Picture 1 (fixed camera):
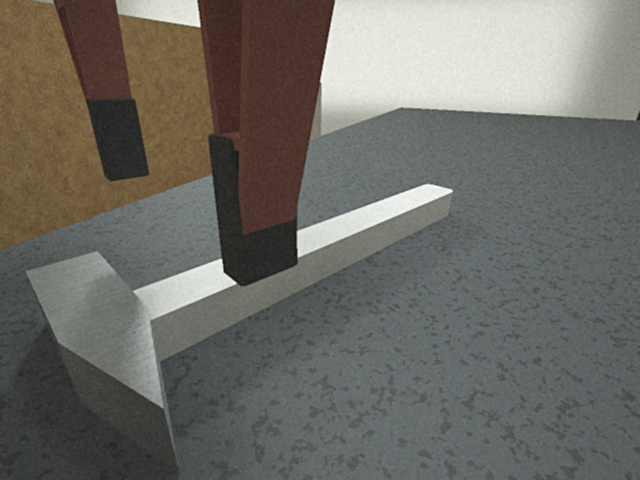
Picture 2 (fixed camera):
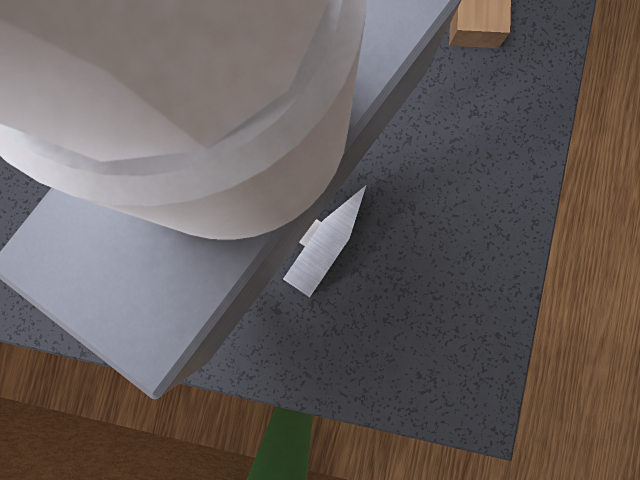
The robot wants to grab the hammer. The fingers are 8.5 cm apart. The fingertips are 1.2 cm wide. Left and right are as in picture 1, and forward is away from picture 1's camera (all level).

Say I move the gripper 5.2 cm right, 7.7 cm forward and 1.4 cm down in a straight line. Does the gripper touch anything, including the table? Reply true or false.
false
